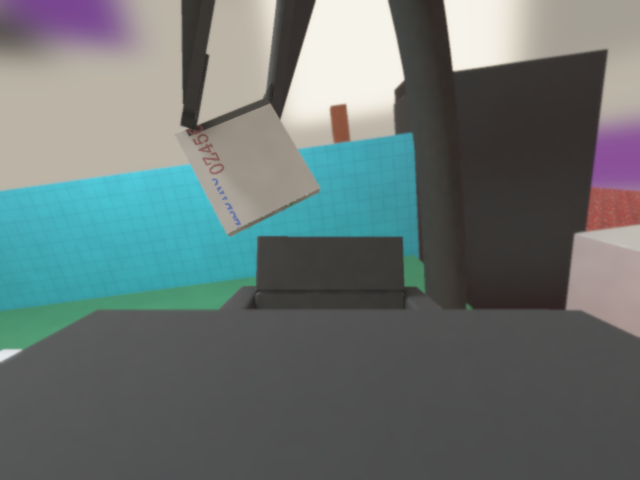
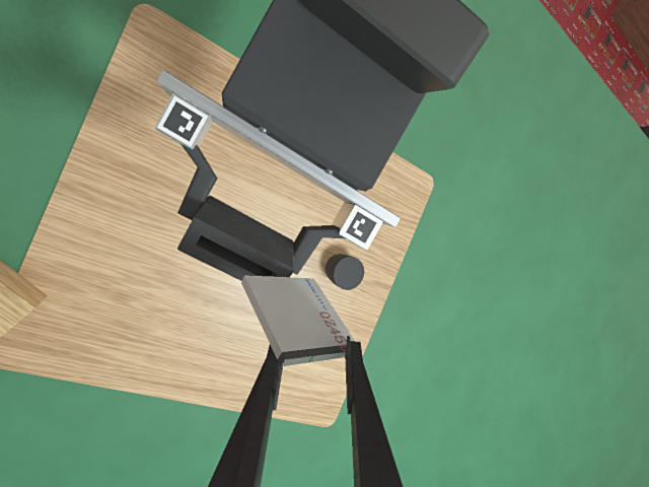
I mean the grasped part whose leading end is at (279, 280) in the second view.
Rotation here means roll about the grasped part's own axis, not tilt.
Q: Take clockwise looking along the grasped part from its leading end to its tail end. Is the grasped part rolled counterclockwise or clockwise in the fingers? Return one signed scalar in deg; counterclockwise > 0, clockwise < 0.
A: 28
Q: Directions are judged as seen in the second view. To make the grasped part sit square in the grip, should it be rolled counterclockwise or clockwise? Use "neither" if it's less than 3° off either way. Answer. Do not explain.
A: Counterclockwise
